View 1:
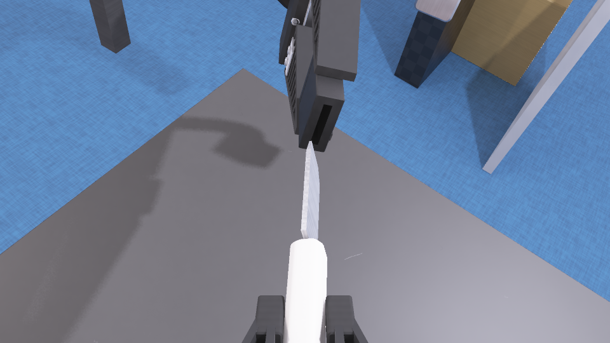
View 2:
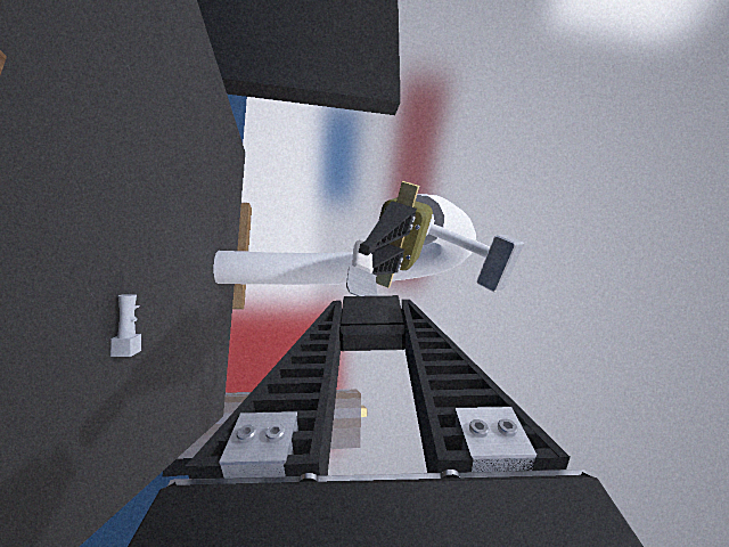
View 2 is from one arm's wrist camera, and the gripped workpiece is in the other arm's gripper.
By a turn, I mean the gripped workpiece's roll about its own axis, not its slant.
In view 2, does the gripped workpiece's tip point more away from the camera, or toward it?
Toward
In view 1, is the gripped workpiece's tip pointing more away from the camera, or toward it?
Away
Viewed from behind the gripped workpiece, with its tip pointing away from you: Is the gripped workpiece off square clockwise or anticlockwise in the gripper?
Anticlockwise
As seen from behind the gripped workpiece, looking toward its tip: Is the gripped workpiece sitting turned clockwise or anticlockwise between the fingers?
Anticlockwise
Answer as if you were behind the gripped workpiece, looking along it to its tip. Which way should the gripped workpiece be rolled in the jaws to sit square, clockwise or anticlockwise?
Clockwise
